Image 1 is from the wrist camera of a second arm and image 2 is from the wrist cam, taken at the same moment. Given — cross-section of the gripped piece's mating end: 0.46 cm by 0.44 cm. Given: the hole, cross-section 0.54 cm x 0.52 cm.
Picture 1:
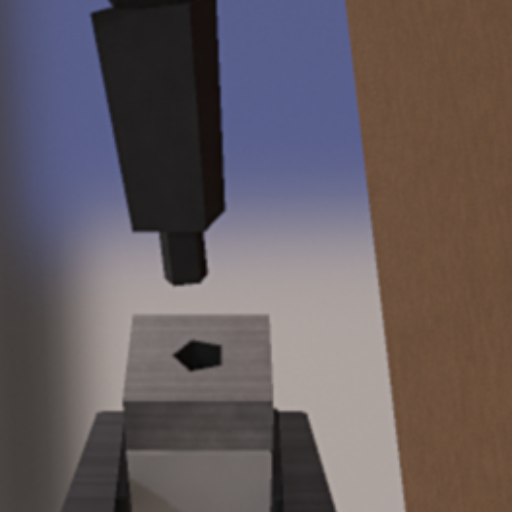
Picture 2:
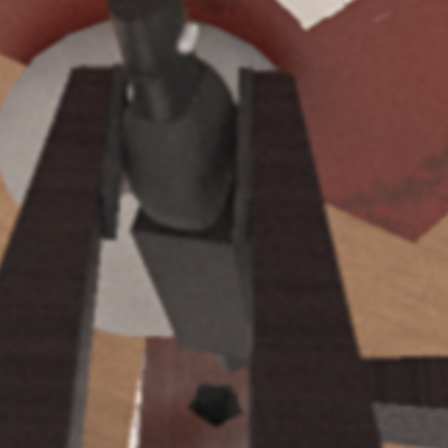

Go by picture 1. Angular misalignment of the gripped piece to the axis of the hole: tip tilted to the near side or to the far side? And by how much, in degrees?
Near side, 15 degrees
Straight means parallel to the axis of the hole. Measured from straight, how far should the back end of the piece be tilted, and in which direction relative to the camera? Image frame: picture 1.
15°, toward the camera
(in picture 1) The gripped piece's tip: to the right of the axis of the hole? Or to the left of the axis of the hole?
Left
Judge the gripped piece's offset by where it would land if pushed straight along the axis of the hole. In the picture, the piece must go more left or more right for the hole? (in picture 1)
More right
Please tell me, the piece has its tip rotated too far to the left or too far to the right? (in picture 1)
Too far to the right.
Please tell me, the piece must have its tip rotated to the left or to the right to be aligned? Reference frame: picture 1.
To the left.
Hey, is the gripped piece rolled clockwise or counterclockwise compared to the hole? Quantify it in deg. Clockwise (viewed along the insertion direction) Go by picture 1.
Clockwise, 14 degrees
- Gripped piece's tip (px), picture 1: (186, 279)
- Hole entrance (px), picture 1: (199, 355)
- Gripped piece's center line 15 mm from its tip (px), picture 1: (169, 130)
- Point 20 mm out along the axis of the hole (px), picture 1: (195, 191)
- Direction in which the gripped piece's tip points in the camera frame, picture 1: [0.09, 0.89, 0.44]
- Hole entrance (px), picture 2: (215, 403)
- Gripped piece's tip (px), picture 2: (235, 353)
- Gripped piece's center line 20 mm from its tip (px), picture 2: (206, 237)
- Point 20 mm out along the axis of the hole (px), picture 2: (240, 283)
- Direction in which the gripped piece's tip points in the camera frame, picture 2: [0.13, 0.65, 0.75]
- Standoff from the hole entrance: 10.4 mm
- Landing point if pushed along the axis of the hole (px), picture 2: (223, 413)
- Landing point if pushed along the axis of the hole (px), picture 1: (189, 359)
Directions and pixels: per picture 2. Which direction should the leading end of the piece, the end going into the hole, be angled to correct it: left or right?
left
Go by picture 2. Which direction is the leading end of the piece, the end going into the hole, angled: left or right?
right
